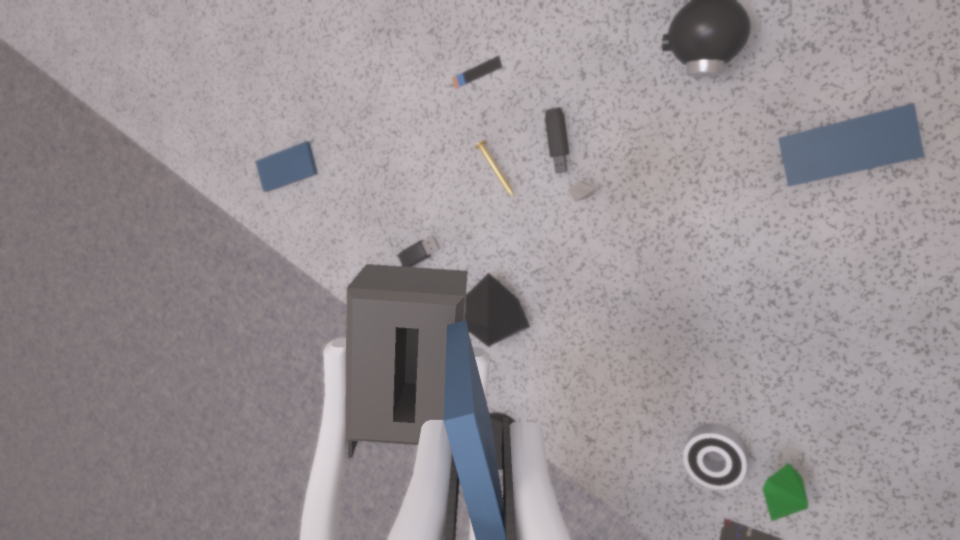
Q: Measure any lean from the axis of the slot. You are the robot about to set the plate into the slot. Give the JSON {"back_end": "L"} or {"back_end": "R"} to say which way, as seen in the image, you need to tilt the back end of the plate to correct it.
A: {"back_end": "L"}
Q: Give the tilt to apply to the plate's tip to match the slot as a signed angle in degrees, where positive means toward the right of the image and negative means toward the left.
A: +2°
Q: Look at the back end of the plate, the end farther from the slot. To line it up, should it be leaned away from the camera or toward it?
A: Away
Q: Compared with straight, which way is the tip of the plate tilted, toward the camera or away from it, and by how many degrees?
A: Away from the camera, 6°
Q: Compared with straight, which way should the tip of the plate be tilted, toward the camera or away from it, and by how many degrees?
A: Toward the camera, 6°
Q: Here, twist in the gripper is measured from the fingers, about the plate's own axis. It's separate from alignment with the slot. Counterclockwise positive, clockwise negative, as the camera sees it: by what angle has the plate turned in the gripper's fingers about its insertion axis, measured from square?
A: 15°
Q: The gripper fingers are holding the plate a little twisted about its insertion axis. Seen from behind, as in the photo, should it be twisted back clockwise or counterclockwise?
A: Clockwise
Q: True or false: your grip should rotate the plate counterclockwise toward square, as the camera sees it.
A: False
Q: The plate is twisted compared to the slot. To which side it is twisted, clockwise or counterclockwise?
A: Counterclockwise
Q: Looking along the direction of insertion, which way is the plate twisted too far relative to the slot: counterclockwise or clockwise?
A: counterclockwise
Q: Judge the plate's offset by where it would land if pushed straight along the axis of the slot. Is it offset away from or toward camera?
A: Toward
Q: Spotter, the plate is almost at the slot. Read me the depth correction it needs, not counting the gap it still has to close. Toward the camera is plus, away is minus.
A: -7 mm
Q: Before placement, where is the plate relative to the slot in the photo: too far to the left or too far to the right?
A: It's too far to the right.
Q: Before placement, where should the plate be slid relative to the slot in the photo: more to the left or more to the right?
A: It should be slid more to the left.
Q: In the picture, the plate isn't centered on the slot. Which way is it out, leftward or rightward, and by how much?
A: Rightward, 18 mm
